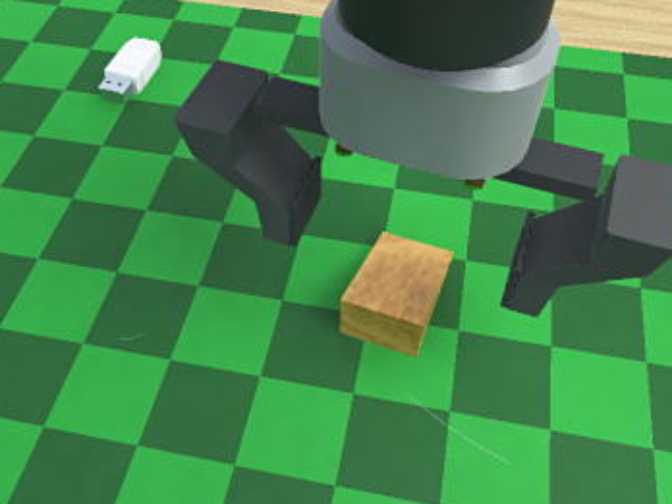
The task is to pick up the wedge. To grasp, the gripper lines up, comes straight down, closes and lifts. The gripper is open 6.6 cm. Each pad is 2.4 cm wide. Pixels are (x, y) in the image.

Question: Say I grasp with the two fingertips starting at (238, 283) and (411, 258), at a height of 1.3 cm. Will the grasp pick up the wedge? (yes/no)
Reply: no
